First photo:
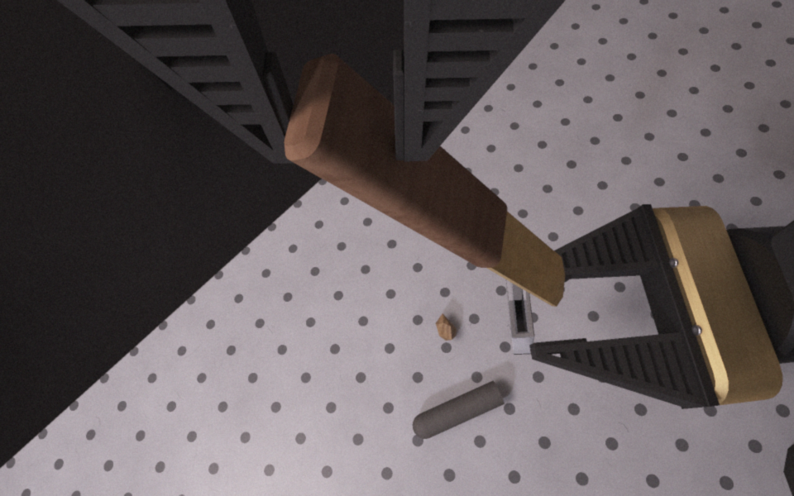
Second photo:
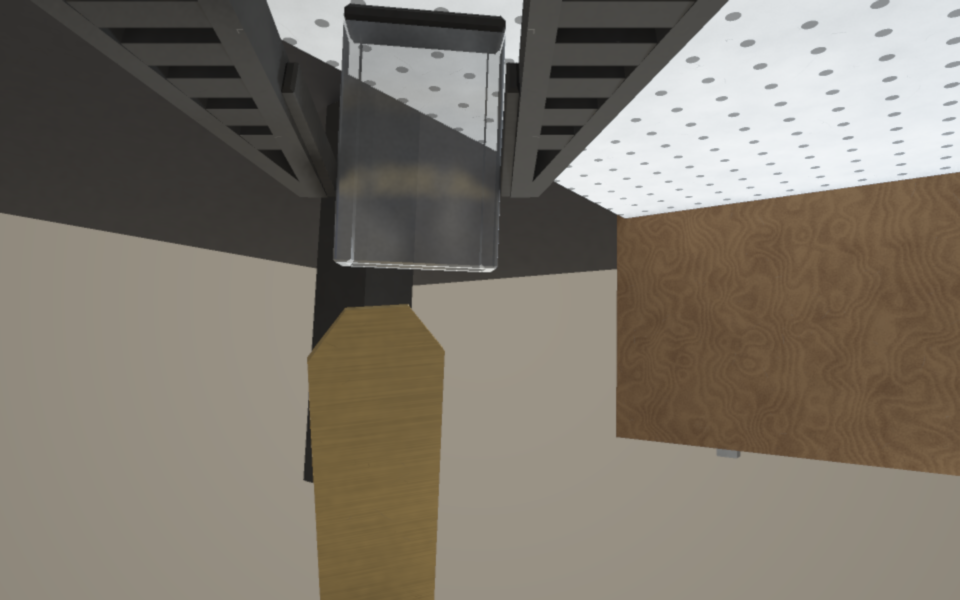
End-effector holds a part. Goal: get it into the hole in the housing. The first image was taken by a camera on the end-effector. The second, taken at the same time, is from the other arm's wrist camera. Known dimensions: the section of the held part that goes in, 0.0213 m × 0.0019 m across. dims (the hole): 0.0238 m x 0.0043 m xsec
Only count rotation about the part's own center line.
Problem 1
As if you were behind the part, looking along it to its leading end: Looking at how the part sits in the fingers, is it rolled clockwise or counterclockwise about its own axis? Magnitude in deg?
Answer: Clockwise, 13 deg

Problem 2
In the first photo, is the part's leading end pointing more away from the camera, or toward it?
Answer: Away
